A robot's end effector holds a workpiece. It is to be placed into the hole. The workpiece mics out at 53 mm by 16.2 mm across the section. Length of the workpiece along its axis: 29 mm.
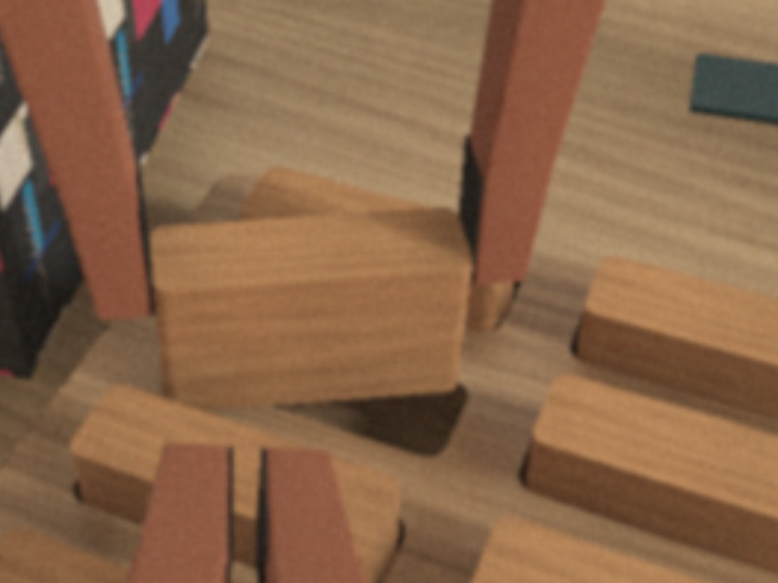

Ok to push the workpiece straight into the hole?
Not yet. Turn the workpiece 30° clockwise, as seen from its upper end. Shift the workpiece 0.10 cm toward the viewer. Then push it straight in.
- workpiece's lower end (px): (308, 368)
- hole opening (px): (312, 376)
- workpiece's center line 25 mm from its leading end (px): (309, 267)
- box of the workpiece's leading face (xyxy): [161, 327, 459, 413]
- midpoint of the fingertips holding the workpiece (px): (309, 275)
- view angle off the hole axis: 42°
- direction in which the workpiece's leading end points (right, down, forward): [0.01, 0.74, 0.67]
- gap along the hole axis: 0.11 cm
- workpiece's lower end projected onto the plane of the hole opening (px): (308, 372)
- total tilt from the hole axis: 2°
